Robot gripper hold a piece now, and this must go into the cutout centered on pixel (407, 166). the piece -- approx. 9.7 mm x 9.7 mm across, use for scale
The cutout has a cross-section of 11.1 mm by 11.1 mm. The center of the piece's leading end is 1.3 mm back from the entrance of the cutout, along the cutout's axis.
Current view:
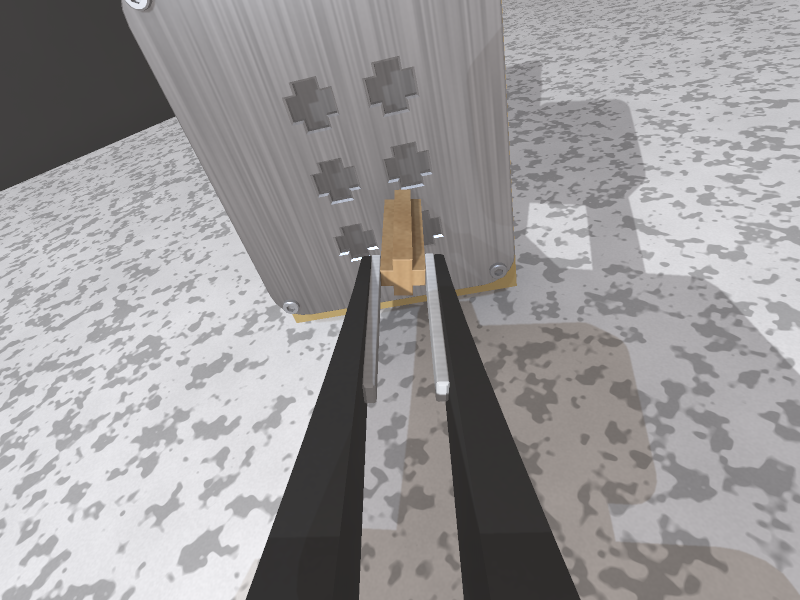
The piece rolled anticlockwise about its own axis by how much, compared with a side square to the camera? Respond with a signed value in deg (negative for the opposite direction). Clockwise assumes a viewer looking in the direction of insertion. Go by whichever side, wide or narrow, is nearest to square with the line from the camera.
1.0

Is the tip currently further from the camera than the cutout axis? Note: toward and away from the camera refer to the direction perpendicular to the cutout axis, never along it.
yes

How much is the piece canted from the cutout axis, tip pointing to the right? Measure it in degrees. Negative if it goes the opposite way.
0.8

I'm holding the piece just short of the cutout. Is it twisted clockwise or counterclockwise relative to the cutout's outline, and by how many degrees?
Clockwise, 10.7 degrees.
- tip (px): [402, 205]
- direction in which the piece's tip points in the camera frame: [0.00, -0.64, 0.77]
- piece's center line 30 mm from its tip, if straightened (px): [404, 270]
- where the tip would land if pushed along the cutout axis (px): [402, 203]
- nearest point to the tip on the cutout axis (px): [407, 168]
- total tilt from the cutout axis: 0.8°
